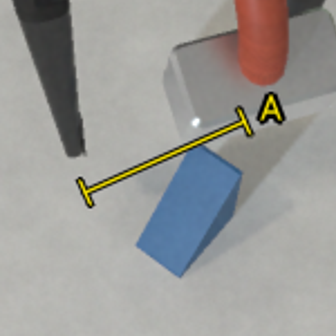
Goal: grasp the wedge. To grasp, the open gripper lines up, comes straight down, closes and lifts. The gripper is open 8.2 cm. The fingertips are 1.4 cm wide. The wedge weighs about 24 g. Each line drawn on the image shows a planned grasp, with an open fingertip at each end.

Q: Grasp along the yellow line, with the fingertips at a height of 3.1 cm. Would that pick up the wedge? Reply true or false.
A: false
